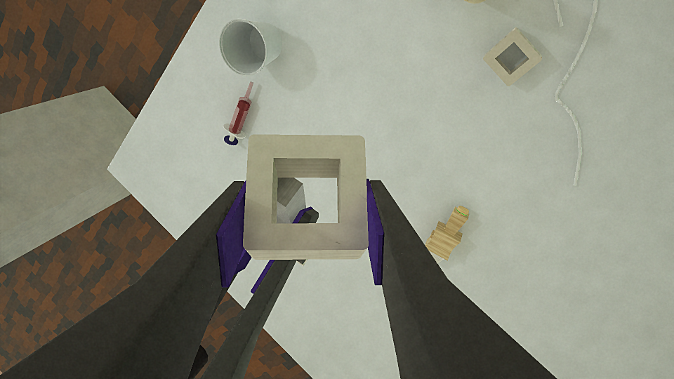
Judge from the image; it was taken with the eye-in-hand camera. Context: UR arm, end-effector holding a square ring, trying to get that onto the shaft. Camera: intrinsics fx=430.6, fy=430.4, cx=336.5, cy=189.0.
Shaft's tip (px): (282, 187)
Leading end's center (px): (307, 206)
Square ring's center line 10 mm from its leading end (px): (307, 197)
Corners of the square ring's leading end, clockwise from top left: (255, 156), (358, 157), (362, 259), (250, 259)
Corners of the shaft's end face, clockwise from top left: (279, 167), (303, 183), (285, 207), (261, 190)
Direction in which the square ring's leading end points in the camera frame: [-0.06, 0.31, 0.95]
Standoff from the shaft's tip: 1.3 mm
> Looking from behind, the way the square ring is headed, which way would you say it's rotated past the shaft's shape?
Counterclockwise.
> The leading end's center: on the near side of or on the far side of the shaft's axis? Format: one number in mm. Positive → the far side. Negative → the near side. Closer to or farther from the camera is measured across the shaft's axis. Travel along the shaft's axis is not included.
-8.6
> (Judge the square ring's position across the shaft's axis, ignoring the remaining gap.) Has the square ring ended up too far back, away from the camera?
No
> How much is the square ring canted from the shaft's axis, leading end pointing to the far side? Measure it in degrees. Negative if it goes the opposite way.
0
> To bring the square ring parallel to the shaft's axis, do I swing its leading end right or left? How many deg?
1 degree right
